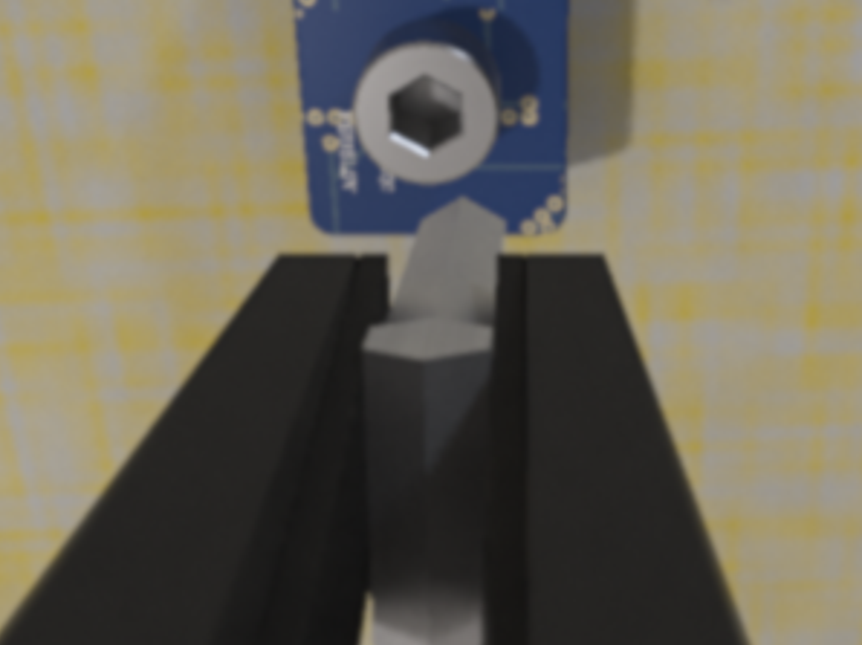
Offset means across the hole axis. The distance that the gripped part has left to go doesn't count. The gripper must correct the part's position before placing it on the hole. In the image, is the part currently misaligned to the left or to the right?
To the right
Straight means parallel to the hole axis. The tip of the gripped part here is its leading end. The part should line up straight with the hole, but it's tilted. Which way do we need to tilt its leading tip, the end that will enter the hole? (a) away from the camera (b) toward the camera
b
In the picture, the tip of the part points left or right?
right
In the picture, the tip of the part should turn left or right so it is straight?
left
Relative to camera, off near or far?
Near
